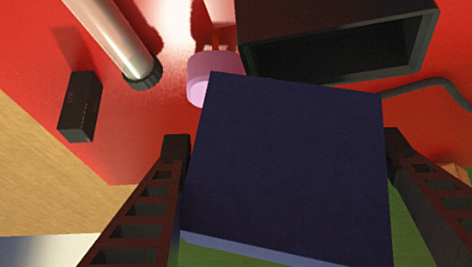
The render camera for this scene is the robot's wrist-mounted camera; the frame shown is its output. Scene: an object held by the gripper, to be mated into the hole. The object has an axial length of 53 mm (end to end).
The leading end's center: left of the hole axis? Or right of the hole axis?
Left
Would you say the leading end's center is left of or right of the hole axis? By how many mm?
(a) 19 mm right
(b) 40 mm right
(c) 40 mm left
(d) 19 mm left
d
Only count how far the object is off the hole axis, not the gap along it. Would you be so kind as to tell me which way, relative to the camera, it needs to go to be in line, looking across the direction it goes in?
Toward the camera
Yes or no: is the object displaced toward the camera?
No
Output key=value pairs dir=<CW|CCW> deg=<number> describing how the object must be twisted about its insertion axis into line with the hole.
dir=CCW deg=12
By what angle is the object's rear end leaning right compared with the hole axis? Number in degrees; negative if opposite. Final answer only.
-12
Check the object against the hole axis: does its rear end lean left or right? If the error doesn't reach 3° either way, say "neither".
Left
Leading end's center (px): (287, 100)
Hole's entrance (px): (332, 59)
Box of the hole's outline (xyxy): [249, 17, 426, 91]
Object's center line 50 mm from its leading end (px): (274, 246)
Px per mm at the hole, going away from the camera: 1.5
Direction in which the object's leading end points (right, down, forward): [0.20, -0.82, 0.53]
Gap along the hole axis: 13 mm
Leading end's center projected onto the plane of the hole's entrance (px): (282, 72)
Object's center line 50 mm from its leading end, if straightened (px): (312, 249)
